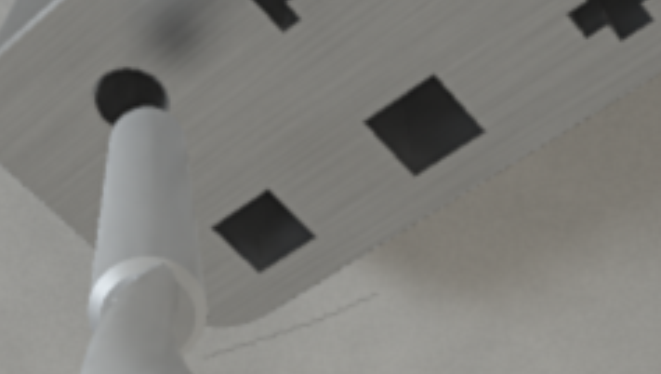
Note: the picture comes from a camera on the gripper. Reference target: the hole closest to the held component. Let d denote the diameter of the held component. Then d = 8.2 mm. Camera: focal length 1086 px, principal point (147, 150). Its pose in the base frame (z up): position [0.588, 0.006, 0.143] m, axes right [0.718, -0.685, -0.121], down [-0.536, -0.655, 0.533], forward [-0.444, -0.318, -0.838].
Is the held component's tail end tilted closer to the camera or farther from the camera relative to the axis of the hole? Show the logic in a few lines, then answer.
Leading end at (147, 142)
30 mm back along its center line: (147, 241)
If it were straight, that would be at (104, 330)
The difference has a component of 85.3 px closer to the camera
At about 9.34 px/mm, that's 85.3 / 9.34 = 9.1 mm
Its tail end leans asin(9.1 / 30) = 18° that way, so its leading end points farther from the camera
Final answer: closer

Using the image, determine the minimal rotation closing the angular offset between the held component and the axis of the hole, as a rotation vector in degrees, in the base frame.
[7, -16, 0]

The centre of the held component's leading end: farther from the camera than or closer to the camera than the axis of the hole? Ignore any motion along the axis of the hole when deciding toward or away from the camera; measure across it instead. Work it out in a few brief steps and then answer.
Leading end at (147, 142), hole at (130, 103)
Gap along the axis ≈ 11.7 mm
Pushed straight in, it lands at (159, 89)
Its miss has a component of 20.2 px closer to the camera
Scale that way ≈ 7.39 px/mm
Offset = 20.2 / 7.39 = 2.7 mm
Final answer: closer

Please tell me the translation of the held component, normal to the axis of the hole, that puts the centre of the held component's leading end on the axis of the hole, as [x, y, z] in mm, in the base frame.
[-4.0, 1.0, 0.0]

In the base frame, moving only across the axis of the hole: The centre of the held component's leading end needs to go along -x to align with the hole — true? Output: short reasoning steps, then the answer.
Move right ≈ -3.0 mm, along [0.56, -0.83, 0.00]
Move farther from the camera ≈ 2.7 mm, along [-0.83, -0.56, 0.00]
x: -3.0 × 0.56 + 2.7 × -0.83 = -3.9 mm
Final answer: yes

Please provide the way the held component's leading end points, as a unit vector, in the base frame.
[-0.28, -0.13, -0.95]
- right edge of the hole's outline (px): (165, 111)
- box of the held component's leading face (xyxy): [117, 113, 178, 171]
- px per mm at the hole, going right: 8.5
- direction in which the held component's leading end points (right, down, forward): [0.00, -0.27, 0.96]
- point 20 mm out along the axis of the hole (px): (103, 200)
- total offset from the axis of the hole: 4.1 mm
